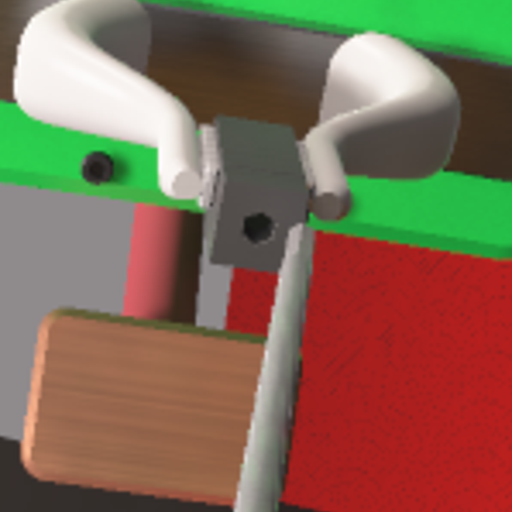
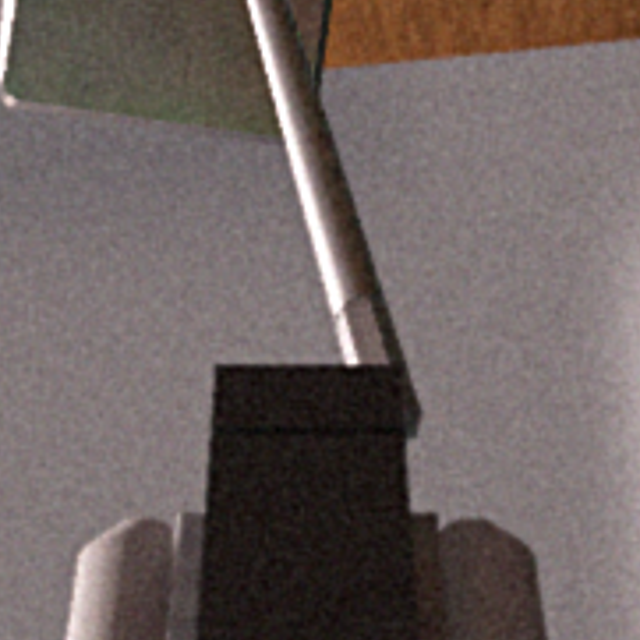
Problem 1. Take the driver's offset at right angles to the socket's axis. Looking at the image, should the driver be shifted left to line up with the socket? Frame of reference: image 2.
Yes
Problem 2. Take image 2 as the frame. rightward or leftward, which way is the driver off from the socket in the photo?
rightward
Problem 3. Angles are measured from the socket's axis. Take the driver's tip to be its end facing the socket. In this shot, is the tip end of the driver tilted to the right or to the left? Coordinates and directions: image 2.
It's tilted to the right.
